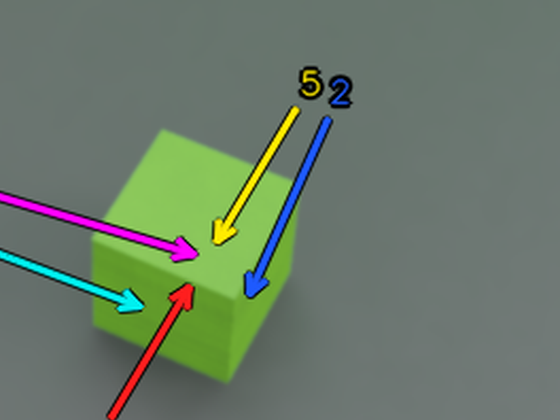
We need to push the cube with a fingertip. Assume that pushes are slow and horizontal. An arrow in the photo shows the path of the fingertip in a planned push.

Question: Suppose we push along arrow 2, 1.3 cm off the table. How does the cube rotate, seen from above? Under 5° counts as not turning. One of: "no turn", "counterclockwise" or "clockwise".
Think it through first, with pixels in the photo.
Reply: The push goes from (327, 120) to (249, 293).
In the photo, it goes mostly down.
The center of mass is at (194, 256). Projected to the push's height, it's at (194, 267).
The push's line passes right of the center of mass.
Pushing down, right of the center of mass, turns it clockwise.
Answer: clockwise
